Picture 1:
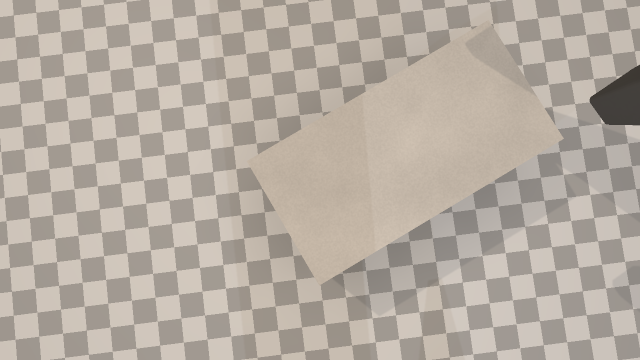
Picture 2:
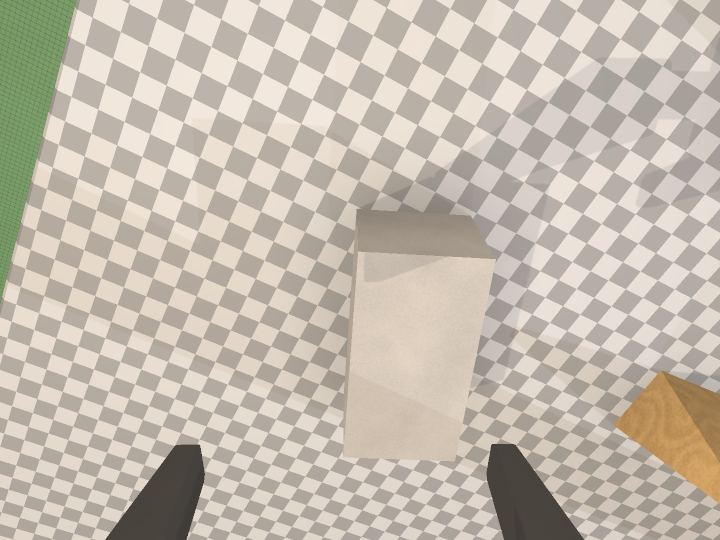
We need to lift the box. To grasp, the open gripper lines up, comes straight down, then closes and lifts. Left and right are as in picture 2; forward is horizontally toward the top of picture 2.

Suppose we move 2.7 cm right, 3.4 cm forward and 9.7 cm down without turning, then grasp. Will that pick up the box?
No

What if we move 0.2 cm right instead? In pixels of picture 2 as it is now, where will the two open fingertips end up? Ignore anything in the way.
[211, 459] and [497, 459]

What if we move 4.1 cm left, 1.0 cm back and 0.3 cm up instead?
[53, 496] and [338, 495]

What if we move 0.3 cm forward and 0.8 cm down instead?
[209, 429] and [484, 429]
